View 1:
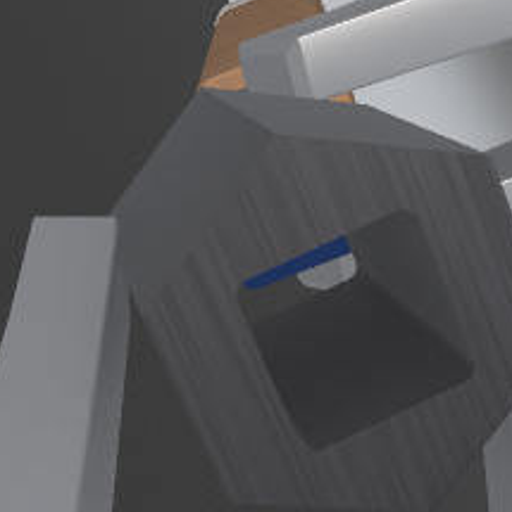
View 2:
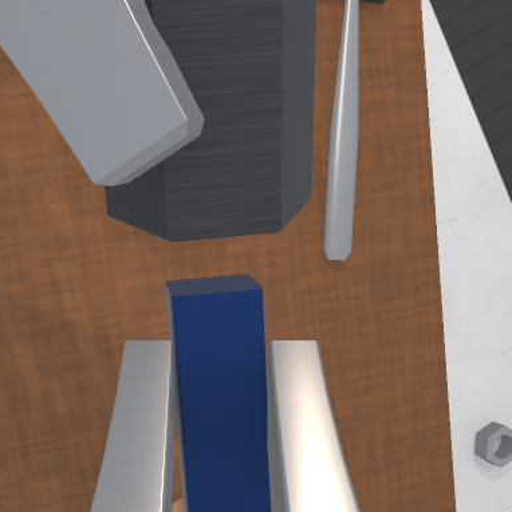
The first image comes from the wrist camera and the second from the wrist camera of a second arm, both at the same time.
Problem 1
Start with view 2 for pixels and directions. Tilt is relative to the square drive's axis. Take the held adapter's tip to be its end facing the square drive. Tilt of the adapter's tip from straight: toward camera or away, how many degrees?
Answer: Away, 12°
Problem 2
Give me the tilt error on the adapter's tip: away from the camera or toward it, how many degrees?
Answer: Away from the camera, 12°
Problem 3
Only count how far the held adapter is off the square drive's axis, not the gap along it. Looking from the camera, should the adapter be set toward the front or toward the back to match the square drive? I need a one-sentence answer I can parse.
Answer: It should be set toward the front.
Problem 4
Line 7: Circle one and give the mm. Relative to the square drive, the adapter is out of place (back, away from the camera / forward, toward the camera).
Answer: Back, away from the camera, 1.5 mm
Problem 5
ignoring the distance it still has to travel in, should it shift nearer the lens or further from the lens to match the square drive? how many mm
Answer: nearer the lens, 1.5 mm
